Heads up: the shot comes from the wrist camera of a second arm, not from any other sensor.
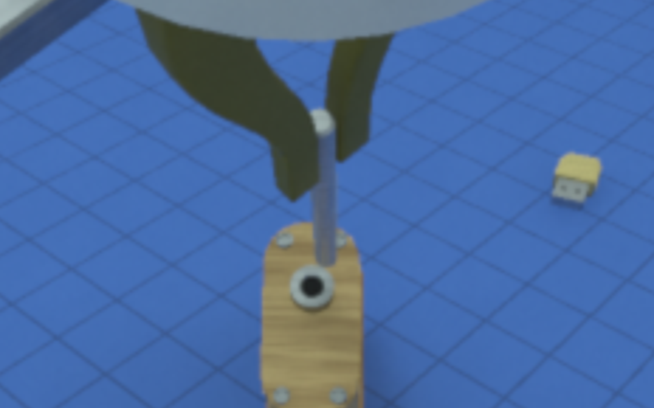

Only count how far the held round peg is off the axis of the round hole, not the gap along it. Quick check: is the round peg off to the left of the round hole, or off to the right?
It's off to the right.
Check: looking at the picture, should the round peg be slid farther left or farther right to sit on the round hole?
Farther left
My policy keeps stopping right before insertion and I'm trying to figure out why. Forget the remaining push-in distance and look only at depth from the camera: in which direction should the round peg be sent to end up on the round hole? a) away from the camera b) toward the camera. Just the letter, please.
b
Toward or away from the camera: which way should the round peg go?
Toward the camera
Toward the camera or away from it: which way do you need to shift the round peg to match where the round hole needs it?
Toward
